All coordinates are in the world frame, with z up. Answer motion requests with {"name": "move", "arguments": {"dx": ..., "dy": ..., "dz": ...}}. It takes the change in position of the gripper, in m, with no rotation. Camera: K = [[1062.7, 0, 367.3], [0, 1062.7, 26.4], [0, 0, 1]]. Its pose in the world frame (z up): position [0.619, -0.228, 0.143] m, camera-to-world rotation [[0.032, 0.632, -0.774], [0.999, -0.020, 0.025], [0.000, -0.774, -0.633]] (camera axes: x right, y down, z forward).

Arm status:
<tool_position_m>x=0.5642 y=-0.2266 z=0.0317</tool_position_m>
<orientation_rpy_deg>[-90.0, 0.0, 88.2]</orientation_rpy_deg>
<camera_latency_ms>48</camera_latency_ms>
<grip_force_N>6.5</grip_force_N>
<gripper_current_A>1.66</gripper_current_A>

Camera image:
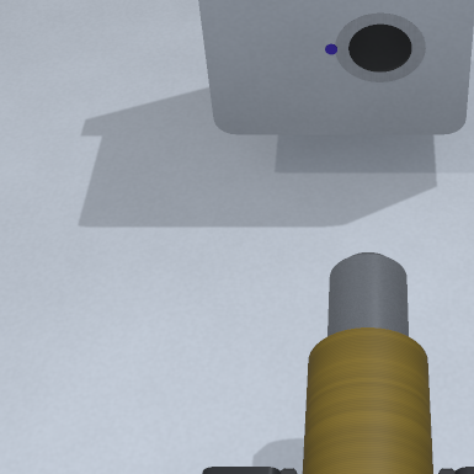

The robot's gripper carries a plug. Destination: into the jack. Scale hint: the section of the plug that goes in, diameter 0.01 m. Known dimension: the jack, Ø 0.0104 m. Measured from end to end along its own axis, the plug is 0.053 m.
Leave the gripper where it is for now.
{"name": "move", "arguments": {"dx": 0.0000, "dy": 0.0000, "dz": 0.0000}}

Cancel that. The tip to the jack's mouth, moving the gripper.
{"name": "move", "arguments": {"dx": -0.0447, "dy": 0.0034, "dz": -0.0003}}
